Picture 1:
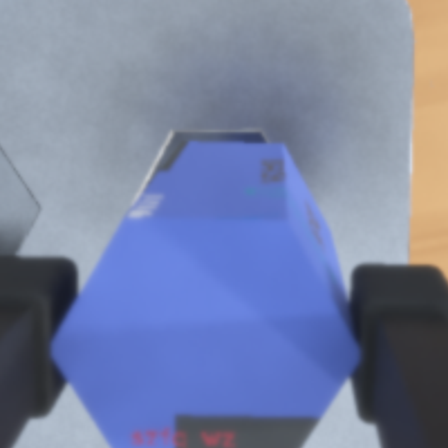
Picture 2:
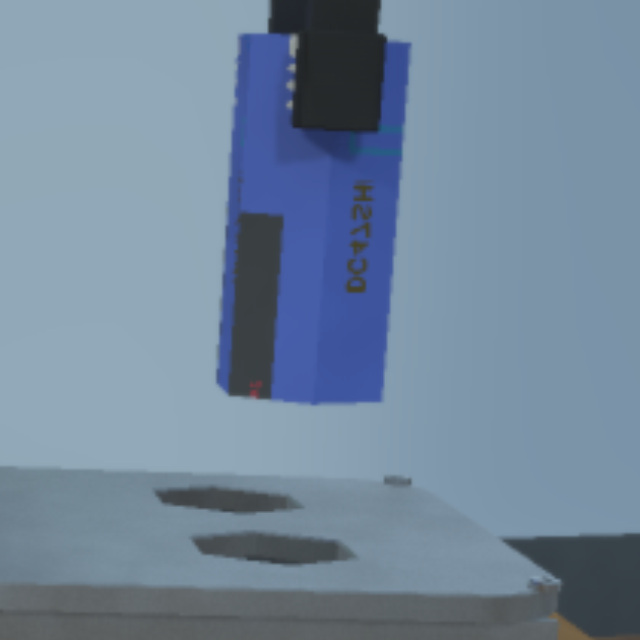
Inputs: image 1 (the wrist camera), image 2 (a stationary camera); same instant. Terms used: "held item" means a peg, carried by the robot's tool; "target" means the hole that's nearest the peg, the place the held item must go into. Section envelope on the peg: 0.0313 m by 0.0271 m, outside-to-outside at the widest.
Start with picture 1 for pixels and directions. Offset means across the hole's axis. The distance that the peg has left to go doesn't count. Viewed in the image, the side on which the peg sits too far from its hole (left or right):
Right
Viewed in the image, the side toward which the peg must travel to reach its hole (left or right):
Left
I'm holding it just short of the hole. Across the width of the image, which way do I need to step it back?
To the left.
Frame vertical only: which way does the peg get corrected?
Toward the bottom
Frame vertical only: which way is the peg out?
Toward the top
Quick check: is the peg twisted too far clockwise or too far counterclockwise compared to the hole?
clockwise
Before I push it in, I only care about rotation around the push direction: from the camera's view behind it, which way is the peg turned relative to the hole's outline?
Clockwise
